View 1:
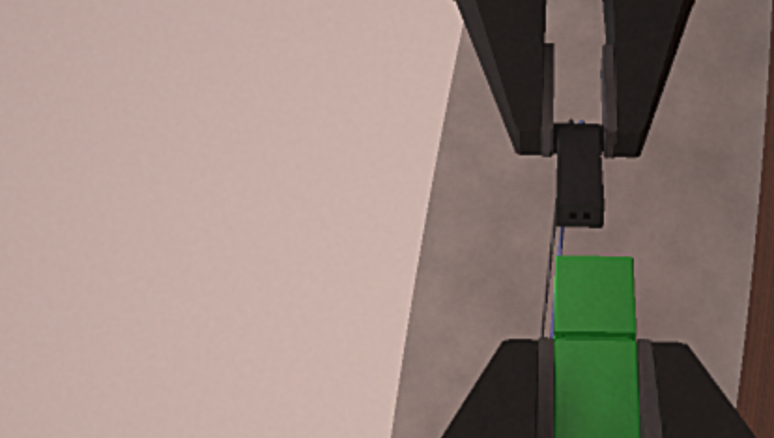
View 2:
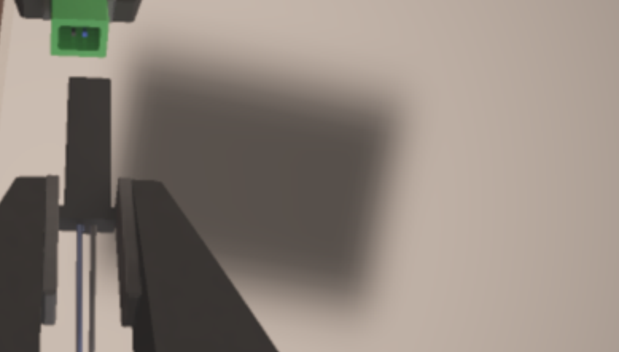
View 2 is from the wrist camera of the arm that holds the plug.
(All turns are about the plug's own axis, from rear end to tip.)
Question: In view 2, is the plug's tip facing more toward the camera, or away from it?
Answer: away
